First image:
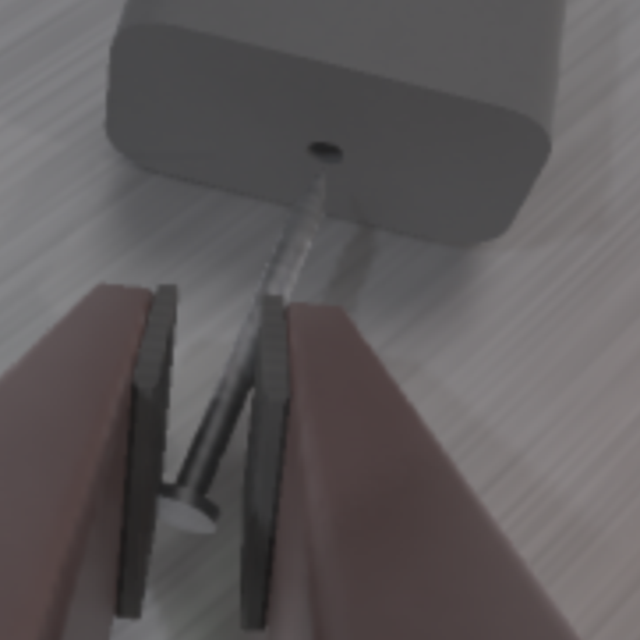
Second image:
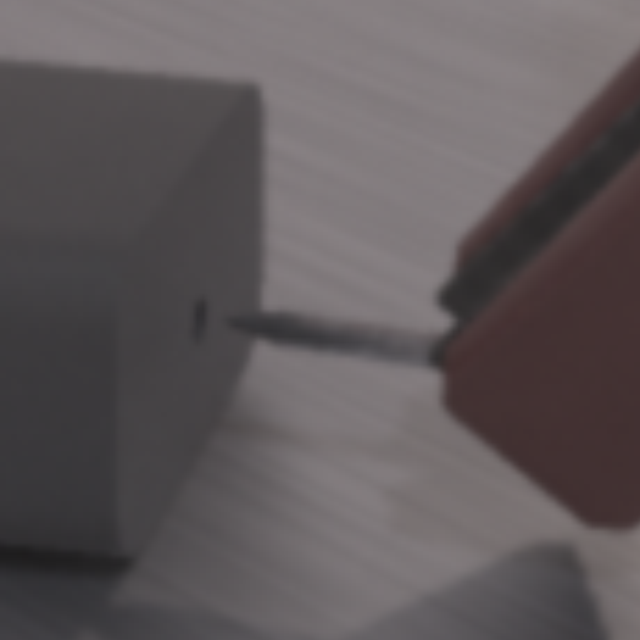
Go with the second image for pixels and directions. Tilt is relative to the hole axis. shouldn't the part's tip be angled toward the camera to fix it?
yes
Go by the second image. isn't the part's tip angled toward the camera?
no
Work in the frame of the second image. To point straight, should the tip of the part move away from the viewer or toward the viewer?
toward
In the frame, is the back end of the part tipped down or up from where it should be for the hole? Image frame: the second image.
down
